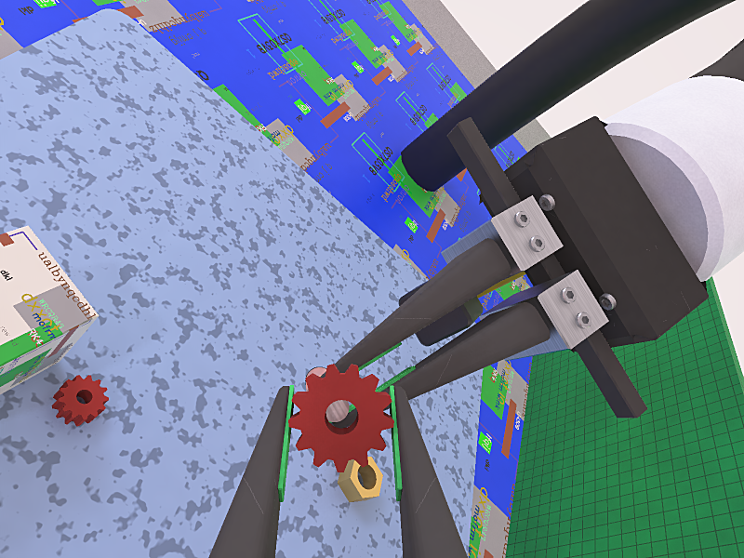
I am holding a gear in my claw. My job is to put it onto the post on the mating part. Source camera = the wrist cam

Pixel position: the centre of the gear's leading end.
(341, 412)
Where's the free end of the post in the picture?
(334, 407)
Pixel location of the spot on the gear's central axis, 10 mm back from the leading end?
(341, 417)
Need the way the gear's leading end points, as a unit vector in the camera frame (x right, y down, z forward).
[-0.05, 0.14, 0.99]
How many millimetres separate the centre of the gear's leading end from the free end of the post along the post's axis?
Unclear when looking along the axis: probably 0 to 8 mm. A side view would help.
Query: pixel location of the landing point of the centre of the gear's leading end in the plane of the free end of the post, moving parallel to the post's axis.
(341, 411)
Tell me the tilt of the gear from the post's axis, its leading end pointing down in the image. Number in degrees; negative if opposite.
0
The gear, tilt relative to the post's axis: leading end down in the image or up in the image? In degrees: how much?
0°
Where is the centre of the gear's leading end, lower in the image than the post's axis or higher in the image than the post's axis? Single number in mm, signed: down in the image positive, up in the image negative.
1.0
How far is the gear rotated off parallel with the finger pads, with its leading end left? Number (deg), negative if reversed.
0
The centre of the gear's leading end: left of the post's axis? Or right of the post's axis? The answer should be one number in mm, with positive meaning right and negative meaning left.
1.6
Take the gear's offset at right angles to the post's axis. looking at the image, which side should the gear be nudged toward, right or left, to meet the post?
left
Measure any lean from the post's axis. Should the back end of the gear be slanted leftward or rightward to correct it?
It should be slanted rightward.
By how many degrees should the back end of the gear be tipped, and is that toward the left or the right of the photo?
4°, toward the right.
